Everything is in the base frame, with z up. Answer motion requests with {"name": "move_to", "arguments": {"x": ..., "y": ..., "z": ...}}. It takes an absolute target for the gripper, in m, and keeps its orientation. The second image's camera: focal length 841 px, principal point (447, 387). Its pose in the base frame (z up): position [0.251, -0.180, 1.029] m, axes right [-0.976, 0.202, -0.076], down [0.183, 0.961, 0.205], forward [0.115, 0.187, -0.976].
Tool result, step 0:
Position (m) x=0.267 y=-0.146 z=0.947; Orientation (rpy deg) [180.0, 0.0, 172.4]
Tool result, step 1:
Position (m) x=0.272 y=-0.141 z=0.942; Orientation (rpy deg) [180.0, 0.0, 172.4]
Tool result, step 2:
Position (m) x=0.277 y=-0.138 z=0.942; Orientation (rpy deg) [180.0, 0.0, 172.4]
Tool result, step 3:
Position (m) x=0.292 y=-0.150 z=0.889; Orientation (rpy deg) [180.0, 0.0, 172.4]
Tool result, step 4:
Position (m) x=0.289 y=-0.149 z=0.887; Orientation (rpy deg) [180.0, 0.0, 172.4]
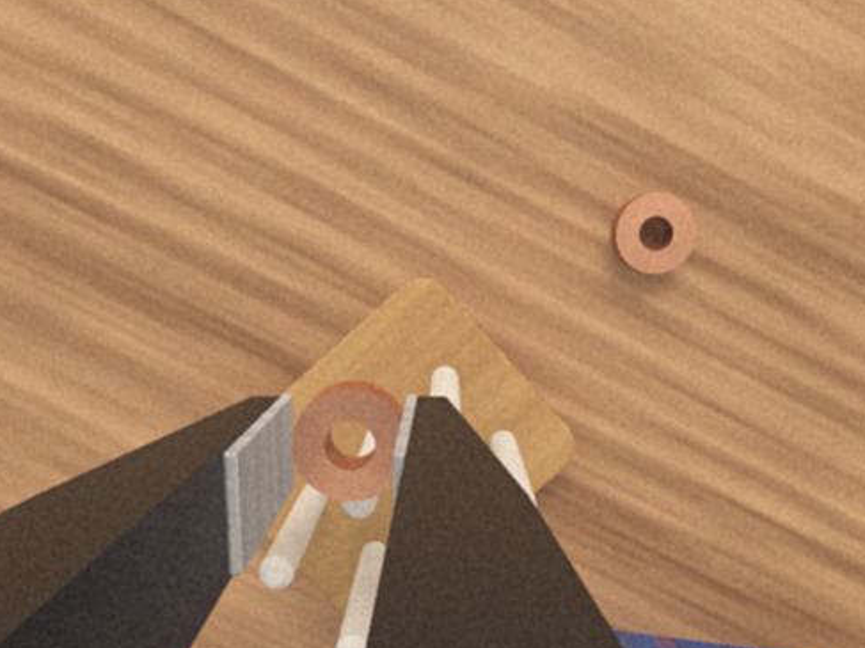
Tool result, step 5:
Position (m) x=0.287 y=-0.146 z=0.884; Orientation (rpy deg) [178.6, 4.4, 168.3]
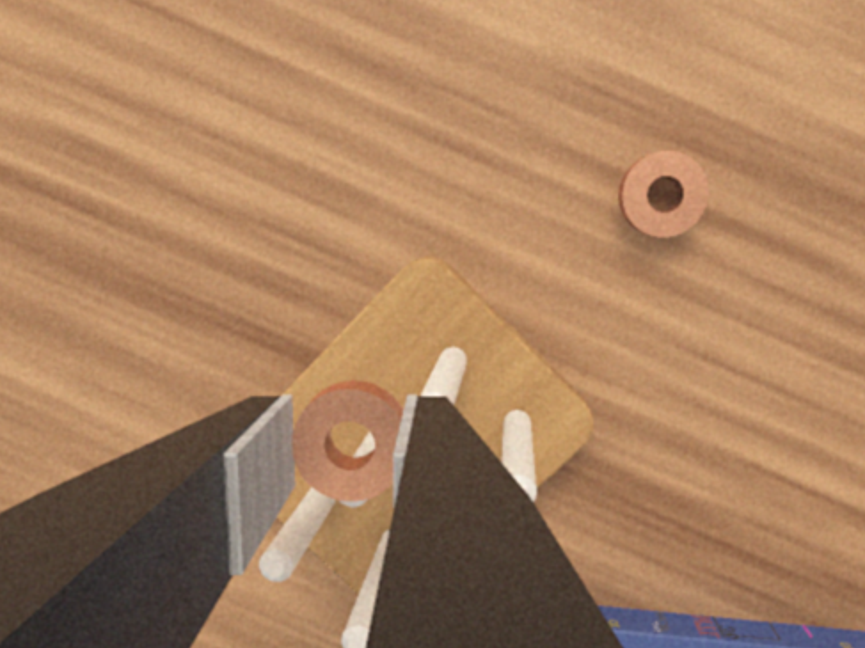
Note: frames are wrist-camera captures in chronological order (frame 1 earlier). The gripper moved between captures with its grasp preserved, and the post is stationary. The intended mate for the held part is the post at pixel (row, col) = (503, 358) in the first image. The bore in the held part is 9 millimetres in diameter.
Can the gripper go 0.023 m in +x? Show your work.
Now at x=0.287 y=-0.146 z=0.884
Move by x=0.023 y=0.000 z=0.000
x: 0.287 + 0.023 = 0.310
y: -0.146 + 0.000 = -0.146
z: 0.884 + 0.000 = 0.884
Answer: {"name": "move_to", "arguments": {"x": 0.310, "y": -0.146, "z": 0.884}}
